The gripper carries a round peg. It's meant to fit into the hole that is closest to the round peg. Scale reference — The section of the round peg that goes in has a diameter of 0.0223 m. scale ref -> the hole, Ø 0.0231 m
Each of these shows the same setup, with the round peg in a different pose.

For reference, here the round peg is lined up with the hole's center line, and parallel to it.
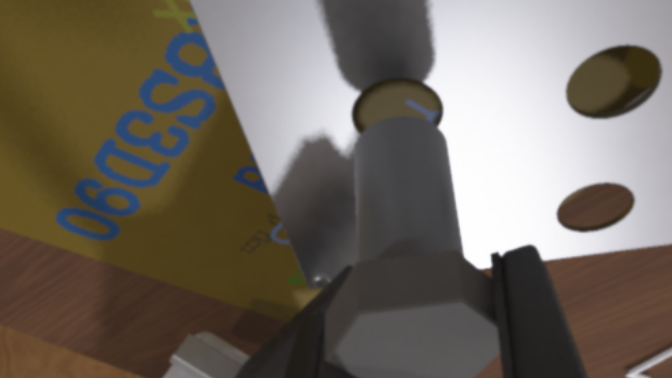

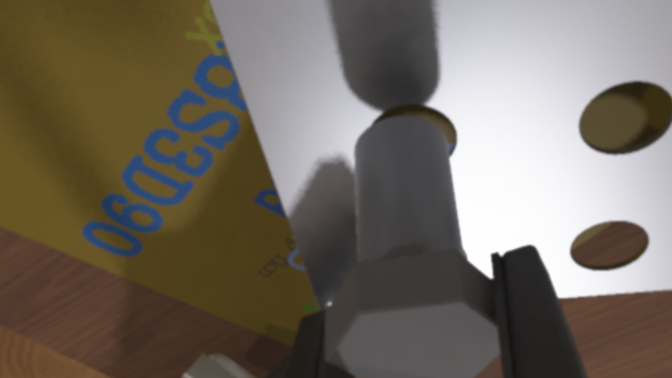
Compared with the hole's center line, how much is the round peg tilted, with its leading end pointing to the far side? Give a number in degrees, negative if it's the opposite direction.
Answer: -4

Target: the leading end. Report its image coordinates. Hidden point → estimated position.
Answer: (400, 145)

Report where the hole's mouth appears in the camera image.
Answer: (412, 140)

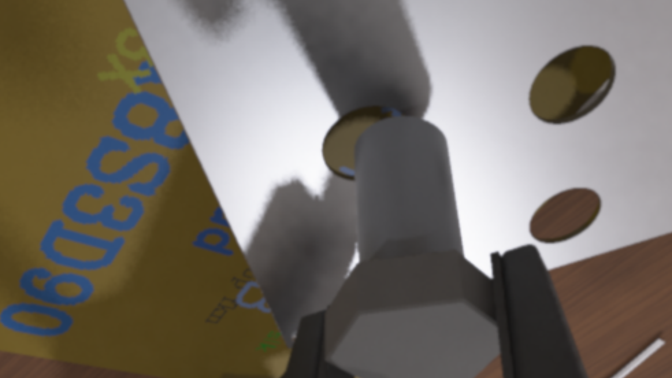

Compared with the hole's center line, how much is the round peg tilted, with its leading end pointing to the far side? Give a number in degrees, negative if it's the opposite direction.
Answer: -2

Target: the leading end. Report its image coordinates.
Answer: (400, 145)

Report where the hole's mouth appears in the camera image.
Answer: (368, 145)

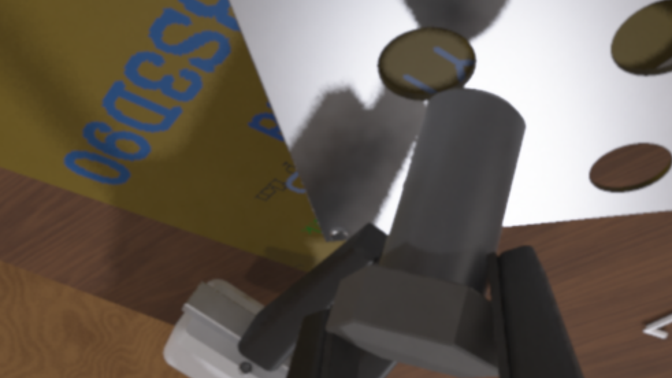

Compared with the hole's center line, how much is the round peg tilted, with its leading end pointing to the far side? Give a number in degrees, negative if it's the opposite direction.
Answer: -11

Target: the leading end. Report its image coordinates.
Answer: (478, 111)

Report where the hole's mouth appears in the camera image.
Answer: (426, 66)

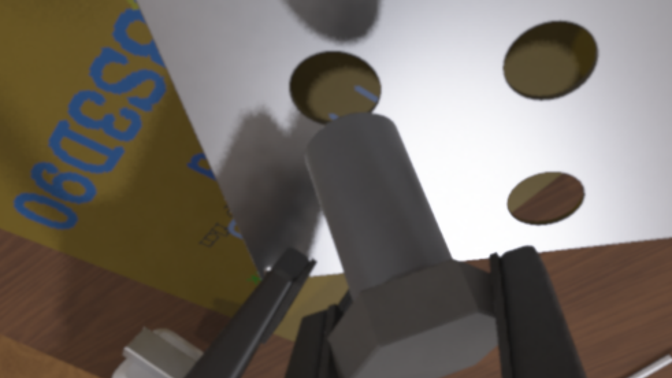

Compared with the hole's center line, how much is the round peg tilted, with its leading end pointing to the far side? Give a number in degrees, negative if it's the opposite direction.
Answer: -11

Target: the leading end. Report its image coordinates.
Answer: (349, 139)

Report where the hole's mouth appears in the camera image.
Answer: (335, 90)

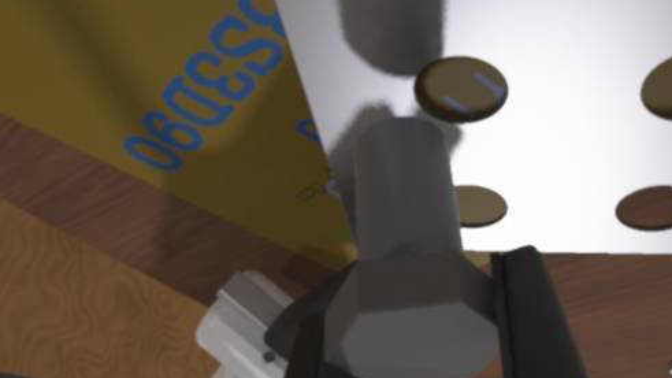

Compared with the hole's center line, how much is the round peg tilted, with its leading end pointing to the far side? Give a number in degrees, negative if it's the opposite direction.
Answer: +5

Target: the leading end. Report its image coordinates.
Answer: (400, 145)

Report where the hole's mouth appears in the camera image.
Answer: (460, 91)
